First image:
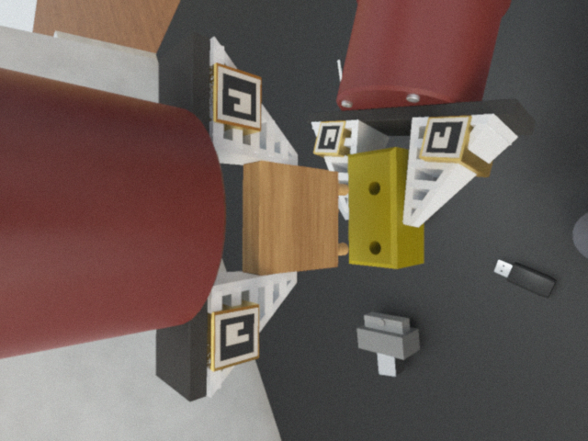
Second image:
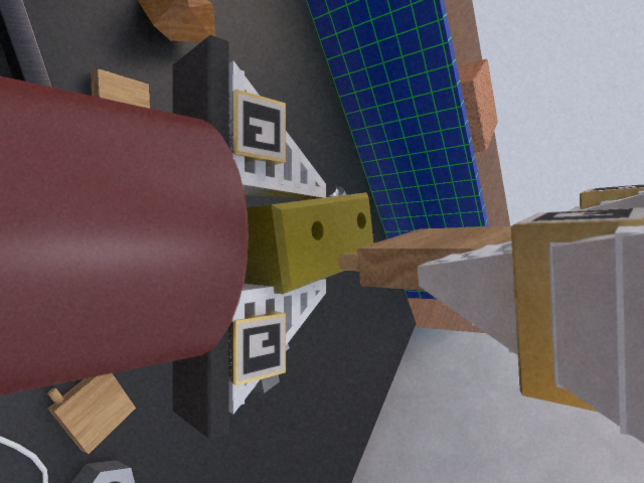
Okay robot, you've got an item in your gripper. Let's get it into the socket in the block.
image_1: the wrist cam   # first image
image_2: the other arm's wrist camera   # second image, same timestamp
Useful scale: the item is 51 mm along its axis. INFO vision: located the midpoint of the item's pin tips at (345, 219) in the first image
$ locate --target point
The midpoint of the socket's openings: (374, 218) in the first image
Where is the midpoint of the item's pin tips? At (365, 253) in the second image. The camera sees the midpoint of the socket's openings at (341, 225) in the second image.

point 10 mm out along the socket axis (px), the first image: (360, 218)
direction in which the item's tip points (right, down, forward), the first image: [0.74, 0.01, 0.67]
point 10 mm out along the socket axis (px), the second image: (366, 223)
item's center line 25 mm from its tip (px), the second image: (438, 254)
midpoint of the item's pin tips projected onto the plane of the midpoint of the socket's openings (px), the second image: (345, 254)
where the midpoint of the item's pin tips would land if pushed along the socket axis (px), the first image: (356, 219)
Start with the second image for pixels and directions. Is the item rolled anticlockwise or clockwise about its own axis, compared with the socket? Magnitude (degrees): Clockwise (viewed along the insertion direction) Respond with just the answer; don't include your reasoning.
0°
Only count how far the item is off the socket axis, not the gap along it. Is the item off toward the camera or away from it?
away
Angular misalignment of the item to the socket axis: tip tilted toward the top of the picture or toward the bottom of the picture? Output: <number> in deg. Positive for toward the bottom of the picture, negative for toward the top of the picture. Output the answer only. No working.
-1
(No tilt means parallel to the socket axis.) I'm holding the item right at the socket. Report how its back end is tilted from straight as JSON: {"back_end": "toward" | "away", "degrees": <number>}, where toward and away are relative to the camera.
{"back_end": "toward", "degrees": 2}
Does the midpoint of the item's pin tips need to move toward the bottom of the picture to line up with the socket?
no
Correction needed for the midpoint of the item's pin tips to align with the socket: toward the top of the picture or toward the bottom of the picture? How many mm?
up, 10 mm
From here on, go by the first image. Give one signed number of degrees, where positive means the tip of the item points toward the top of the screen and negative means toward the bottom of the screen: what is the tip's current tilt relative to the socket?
-2
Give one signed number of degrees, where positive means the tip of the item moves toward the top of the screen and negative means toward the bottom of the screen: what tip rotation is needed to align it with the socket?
2
